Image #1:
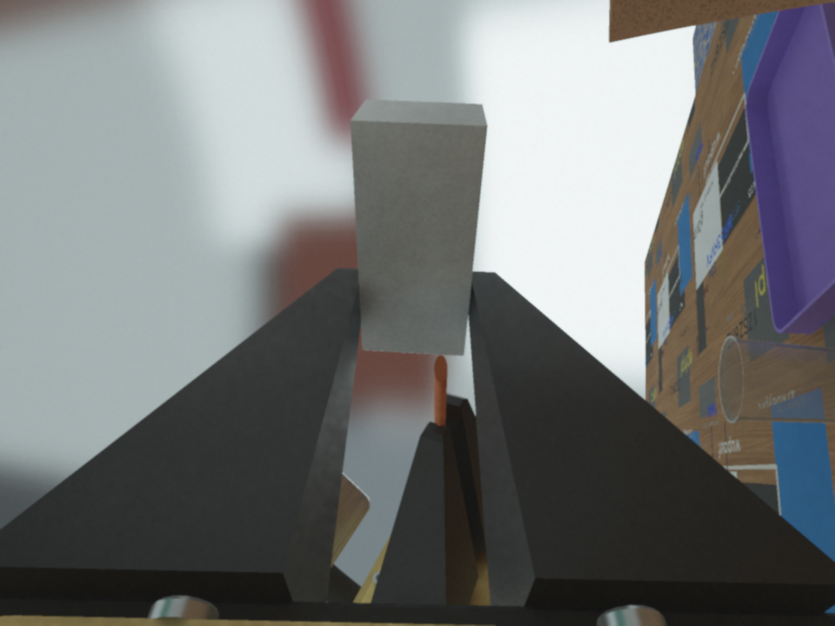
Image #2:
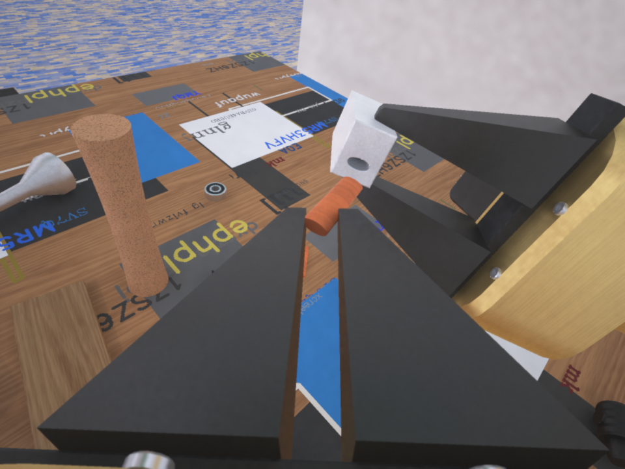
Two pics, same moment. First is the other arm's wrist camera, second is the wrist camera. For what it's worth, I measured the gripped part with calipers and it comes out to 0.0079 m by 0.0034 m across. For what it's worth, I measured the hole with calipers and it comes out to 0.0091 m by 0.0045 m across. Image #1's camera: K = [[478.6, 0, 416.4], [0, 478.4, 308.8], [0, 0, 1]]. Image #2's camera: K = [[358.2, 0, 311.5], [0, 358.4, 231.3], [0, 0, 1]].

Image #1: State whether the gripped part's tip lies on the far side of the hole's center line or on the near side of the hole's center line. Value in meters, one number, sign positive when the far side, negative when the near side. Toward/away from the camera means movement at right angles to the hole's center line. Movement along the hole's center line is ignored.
+0.0014
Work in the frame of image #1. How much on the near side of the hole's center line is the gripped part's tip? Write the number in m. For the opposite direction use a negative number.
-0.0014
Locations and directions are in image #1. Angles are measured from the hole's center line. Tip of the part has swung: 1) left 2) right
1
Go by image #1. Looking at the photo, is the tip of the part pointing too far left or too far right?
It's pointing too far left.
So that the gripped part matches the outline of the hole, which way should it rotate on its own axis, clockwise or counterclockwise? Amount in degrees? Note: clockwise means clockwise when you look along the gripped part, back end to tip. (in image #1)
2° counterclockwise
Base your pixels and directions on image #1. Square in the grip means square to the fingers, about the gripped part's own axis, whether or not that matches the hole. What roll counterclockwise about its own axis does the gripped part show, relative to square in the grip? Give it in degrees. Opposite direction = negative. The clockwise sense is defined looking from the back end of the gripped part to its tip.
-24
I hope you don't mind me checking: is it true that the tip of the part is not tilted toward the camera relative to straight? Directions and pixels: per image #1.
No
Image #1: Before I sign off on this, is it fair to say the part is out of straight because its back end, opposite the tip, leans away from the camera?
Yes
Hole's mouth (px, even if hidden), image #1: (431, 332)
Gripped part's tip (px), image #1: (440, 368)
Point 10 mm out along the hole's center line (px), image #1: (429, 364)
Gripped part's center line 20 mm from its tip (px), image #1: (440, 404)
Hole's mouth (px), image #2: (358, 164)
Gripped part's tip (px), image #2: (352, 183)
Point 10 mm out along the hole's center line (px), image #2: (359, 175)
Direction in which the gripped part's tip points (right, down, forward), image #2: [0.37, -0.43, 0.82]
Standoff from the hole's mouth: 0.0122 m
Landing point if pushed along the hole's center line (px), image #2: (351, 169)
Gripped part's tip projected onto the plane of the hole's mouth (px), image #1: (443, 329)
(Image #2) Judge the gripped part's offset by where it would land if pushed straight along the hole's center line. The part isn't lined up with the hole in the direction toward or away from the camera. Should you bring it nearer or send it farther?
Nearer
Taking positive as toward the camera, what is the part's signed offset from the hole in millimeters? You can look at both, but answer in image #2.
-1.8 mm
